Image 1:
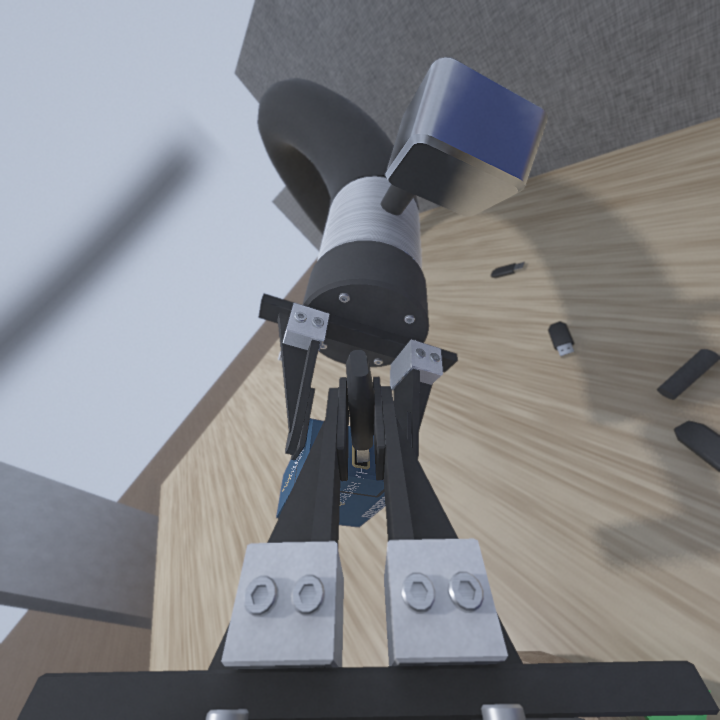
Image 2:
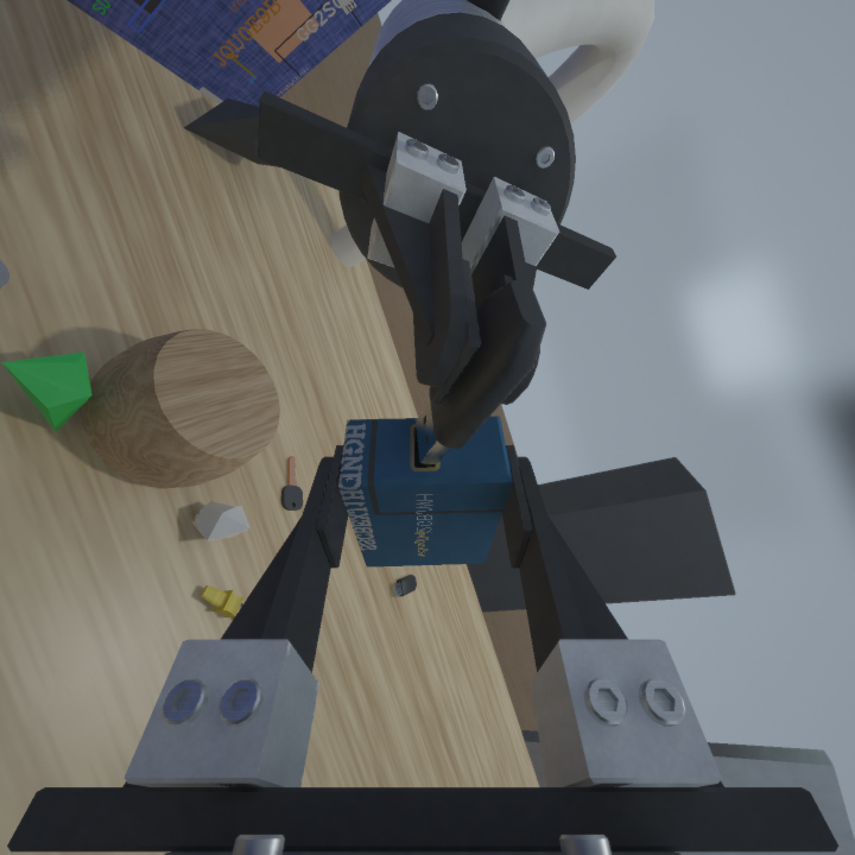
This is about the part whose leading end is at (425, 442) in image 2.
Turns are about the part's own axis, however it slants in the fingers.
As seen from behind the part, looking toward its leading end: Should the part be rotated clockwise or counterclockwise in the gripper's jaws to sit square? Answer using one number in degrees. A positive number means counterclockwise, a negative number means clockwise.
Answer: -5

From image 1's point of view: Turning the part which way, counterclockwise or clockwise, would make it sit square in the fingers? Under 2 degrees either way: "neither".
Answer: Clockwise

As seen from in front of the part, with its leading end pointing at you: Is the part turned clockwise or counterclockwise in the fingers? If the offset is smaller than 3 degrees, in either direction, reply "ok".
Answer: Clockwise

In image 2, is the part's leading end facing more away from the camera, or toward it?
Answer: Away
